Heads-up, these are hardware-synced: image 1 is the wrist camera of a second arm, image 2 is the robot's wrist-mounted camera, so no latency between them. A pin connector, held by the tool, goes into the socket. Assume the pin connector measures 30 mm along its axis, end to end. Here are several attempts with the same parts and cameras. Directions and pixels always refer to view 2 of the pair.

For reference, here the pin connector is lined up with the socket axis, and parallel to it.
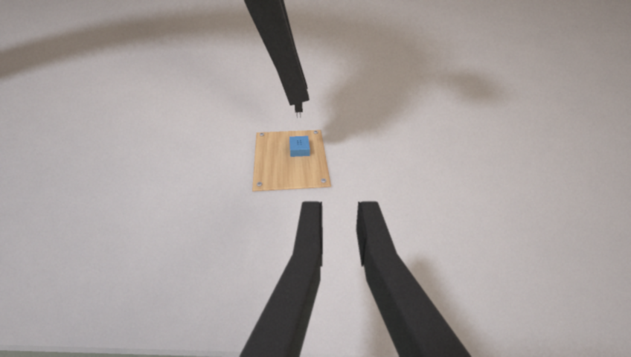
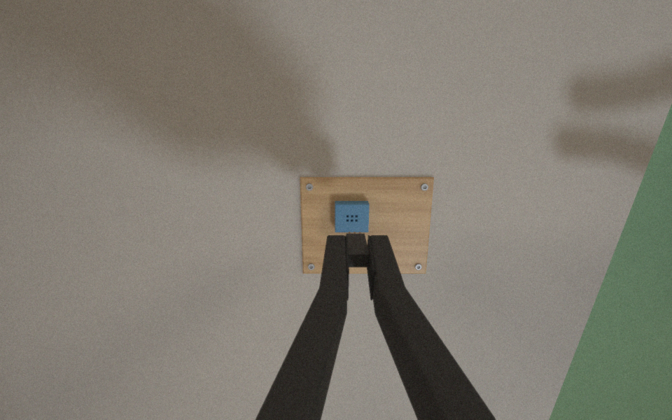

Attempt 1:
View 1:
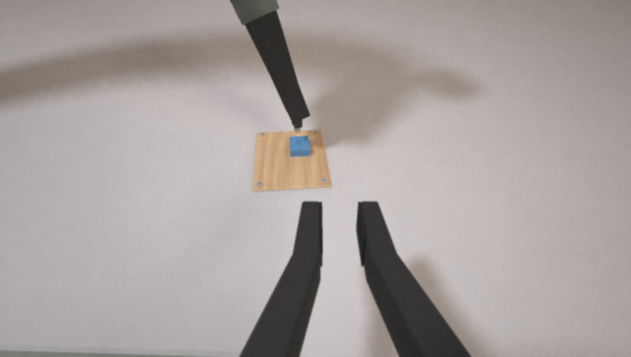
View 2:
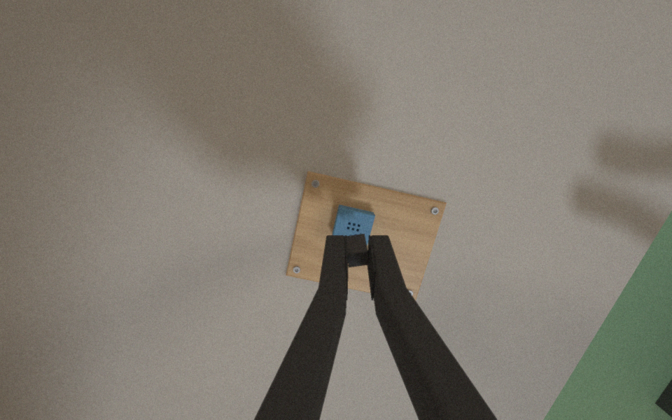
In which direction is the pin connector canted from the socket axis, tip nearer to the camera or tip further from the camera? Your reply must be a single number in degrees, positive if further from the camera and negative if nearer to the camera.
1
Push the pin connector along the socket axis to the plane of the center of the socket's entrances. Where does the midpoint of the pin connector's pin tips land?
[354, 230]

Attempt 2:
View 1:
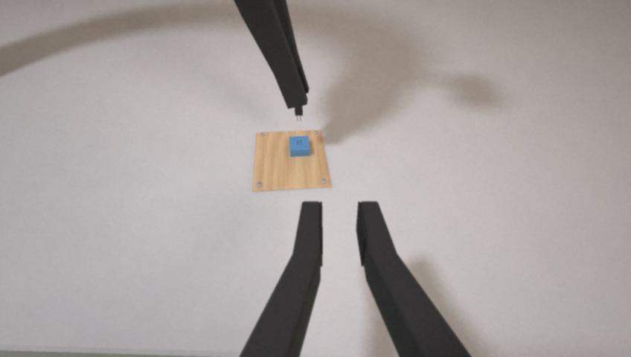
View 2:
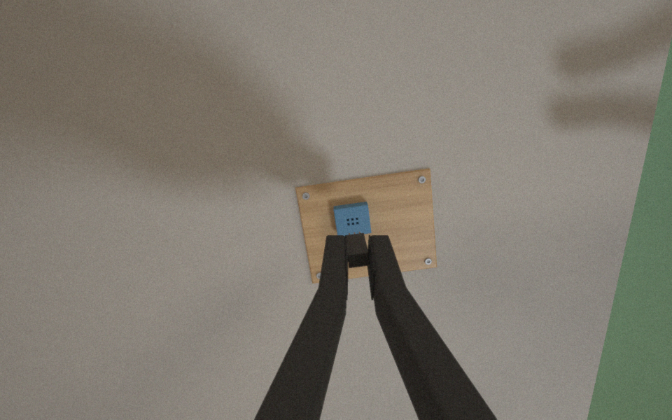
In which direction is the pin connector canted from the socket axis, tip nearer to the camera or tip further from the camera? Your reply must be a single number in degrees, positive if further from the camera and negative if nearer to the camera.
0
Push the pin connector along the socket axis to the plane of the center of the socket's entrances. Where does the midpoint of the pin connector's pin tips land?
[352, 221]
